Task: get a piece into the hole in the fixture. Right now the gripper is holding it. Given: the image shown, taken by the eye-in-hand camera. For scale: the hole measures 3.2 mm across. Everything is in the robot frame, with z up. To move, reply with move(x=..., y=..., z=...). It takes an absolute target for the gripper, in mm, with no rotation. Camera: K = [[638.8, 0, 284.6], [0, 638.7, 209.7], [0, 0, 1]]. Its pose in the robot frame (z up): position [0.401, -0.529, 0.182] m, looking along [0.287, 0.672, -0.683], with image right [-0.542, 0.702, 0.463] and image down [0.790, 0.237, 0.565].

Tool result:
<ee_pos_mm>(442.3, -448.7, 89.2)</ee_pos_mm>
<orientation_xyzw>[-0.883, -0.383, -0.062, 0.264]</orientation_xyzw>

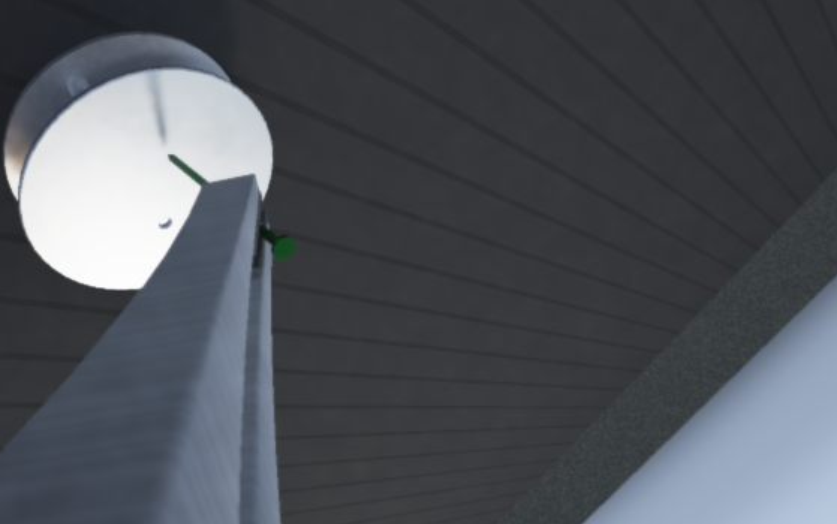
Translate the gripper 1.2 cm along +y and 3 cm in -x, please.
move(x=412.3, y=-436.7, z=89.2)
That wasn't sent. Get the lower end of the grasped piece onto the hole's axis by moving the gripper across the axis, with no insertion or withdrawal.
move(x=462.1, y=-437.3, z=89.2)
